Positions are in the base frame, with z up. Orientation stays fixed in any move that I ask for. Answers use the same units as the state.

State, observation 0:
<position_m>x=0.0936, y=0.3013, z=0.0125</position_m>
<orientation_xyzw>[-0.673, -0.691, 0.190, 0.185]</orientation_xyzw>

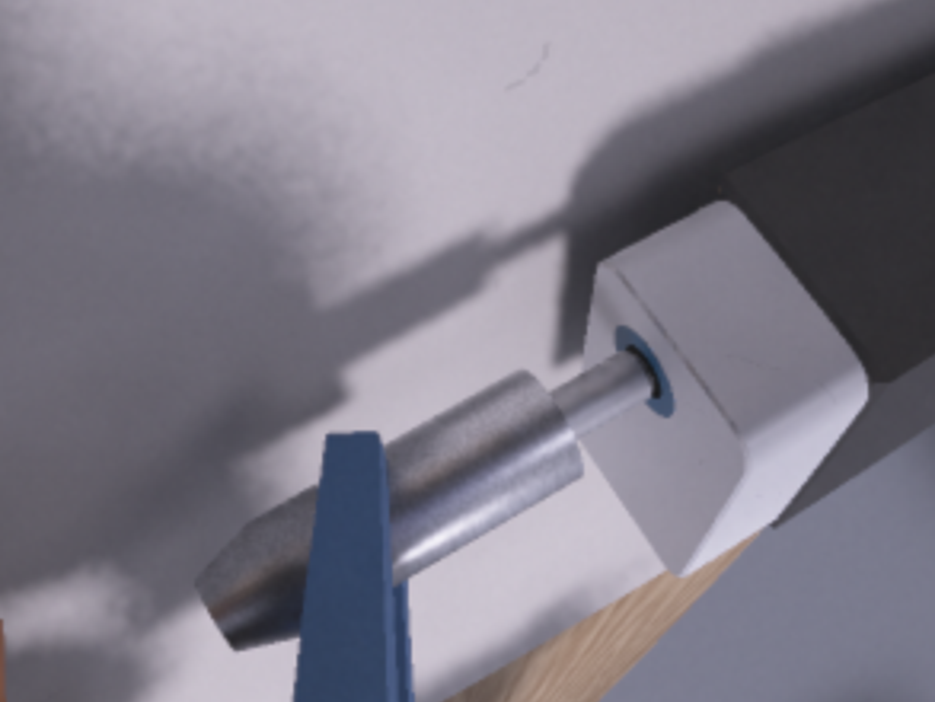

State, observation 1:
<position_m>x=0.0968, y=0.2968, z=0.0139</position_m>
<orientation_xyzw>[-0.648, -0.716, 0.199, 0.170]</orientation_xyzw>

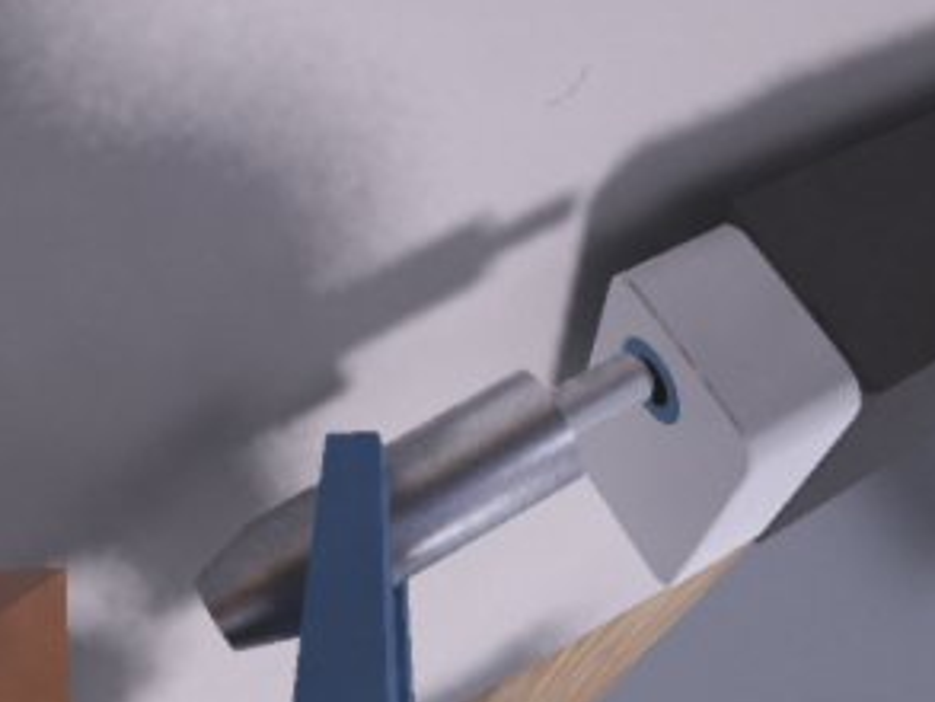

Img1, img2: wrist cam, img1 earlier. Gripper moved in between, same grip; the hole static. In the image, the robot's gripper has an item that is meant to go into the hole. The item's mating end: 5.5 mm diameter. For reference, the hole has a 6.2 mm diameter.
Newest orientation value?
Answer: [-0.648, -0.716, 0.199, 0.170]
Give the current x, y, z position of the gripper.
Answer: x=0.0968, y=0.2968, z=0.0139
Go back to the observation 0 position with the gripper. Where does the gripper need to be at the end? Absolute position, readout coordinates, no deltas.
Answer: x=0.0936, y=0.3013, z=0.0125
